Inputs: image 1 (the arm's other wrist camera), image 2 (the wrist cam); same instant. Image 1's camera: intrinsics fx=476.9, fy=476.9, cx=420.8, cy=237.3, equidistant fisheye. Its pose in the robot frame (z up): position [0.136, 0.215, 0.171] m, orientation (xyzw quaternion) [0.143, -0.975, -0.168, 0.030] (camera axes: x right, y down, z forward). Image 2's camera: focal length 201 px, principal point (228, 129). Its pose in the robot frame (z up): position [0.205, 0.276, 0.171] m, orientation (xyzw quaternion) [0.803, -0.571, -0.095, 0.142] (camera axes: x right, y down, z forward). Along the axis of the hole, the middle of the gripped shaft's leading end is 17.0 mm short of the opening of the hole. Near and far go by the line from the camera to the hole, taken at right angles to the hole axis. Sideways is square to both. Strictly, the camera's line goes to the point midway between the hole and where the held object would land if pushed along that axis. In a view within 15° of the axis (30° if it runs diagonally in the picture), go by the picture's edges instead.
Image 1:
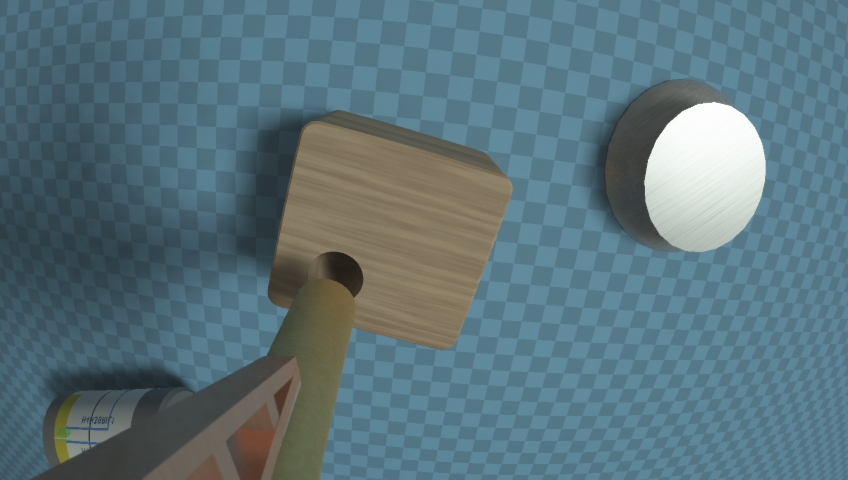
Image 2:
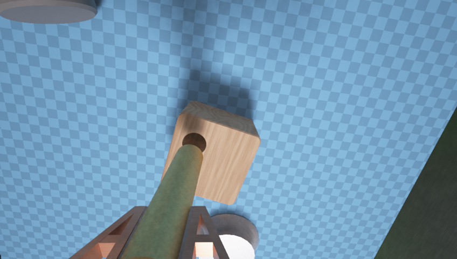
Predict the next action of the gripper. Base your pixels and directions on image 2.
It's lined up and straight, so slide it straight in.
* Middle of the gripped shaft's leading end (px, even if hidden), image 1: (326, 303)
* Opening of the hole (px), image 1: (335, 277)
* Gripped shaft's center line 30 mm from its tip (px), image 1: (304, 366)
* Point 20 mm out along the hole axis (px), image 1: (323, 308)
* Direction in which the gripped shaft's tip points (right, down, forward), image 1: [-0.01, -0.34, 0.94]
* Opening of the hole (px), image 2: (194, 144)
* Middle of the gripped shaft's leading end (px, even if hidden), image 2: (190, 155)
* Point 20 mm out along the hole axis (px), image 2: (189, 157)
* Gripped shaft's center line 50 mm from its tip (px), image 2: (168, 213)
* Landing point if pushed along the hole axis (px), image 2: (194, 144)
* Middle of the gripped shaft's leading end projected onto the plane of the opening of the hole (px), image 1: (335, 277)
